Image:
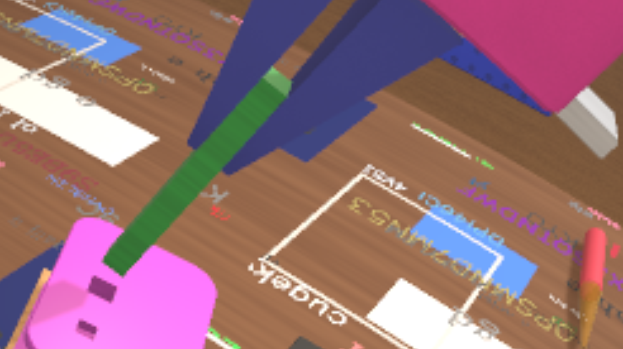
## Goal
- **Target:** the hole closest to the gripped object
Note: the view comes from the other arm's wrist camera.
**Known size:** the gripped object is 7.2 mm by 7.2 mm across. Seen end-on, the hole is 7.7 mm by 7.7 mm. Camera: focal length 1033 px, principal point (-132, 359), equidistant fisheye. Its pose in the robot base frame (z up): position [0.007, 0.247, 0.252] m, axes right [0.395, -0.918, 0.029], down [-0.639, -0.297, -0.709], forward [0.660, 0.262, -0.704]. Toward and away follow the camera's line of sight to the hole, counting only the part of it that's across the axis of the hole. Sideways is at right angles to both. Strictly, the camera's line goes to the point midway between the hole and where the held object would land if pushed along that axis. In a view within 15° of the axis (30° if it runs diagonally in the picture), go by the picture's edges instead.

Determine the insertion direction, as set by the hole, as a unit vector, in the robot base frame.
[0.00, 0.21, -0.98]
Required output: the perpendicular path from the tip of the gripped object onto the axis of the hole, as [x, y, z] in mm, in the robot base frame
[0.8, -0.4, -0.1]
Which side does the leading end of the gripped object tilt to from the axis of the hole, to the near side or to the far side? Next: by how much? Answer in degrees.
Far side, 5 degrees
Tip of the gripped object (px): (116, 261)
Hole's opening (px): (102, 289)
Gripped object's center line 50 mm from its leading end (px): (219, 145)
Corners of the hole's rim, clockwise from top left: (93, 274), (117, 287), (111, 303), (86, 291)
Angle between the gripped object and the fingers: 0 degrees
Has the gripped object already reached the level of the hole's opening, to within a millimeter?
No
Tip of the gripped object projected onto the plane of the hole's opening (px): (100, 290)
